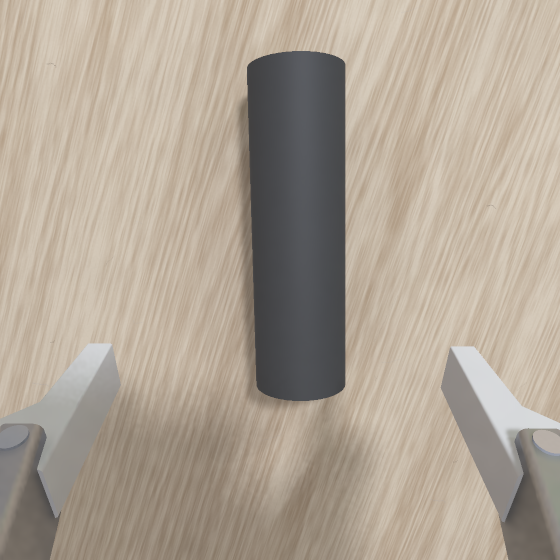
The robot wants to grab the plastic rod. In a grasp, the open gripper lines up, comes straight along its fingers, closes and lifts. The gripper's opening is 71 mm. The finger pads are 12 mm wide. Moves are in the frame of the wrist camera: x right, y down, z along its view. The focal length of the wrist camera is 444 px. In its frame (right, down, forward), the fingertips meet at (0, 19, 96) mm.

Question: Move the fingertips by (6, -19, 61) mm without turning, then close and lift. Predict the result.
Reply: It's held firmly, and lifts cleanly.

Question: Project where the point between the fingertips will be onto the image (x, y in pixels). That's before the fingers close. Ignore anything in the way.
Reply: (297, 278)

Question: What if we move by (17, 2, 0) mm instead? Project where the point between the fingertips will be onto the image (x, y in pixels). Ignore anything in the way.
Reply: (358, 377)
